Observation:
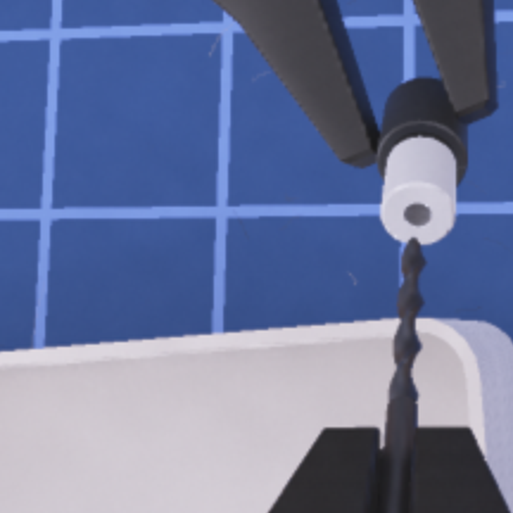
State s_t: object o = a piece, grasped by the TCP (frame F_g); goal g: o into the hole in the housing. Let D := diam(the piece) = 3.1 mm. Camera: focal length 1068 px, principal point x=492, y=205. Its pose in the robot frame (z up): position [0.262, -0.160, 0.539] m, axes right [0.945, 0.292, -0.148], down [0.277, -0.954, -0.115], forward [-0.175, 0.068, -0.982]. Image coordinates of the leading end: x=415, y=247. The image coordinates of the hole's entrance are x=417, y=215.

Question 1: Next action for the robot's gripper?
It's lined up and straight, so slide it straight in.
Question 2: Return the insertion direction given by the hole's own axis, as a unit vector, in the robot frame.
[-0.31, 0.55, -0.78]
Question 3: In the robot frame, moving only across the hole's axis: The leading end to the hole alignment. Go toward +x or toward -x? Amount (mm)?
0.0 mm
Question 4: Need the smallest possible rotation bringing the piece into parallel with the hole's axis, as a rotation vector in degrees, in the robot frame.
[0, 0, 0]
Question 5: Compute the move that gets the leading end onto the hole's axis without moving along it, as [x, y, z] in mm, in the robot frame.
[0.0, 0.0, 0.0]
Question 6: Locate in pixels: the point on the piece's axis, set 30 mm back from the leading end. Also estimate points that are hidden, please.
x=401, y=423
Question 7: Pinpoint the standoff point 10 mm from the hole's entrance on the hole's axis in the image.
x=414, y=261
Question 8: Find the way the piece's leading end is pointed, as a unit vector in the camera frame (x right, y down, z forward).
[-0.02, -0.52, 0.85]
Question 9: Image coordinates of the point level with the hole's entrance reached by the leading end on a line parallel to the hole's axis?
x=417, y=215
